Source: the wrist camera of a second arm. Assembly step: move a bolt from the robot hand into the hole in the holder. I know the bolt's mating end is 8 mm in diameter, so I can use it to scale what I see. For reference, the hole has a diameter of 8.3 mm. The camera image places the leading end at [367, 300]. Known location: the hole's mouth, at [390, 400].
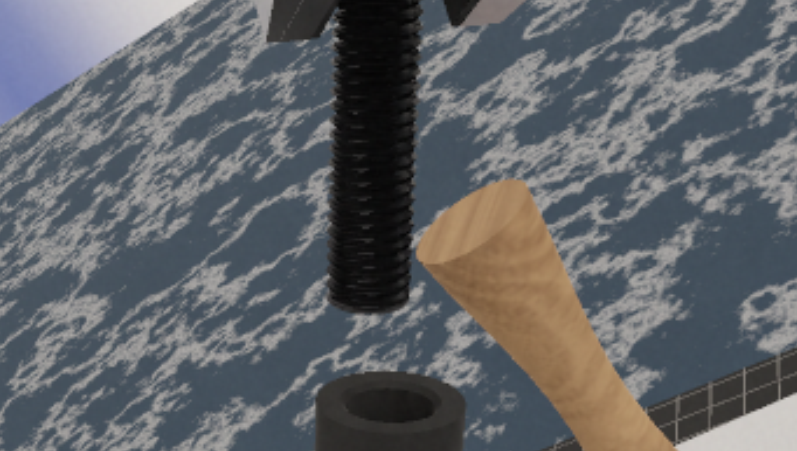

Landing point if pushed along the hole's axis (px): [365, 379]
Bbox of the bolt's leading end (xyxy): [326, 285, 409, 315]
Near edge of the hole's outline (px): [390, 419]
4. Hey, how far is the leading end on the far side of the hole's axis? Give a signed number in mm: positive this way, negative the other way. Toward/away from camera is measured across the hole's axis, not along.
4.6
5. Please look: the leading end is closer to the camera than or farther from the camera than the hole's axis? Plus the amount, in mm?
4.6 mm farther
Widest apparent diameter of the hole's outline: 89 px
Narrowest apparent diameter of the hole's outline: 37 px
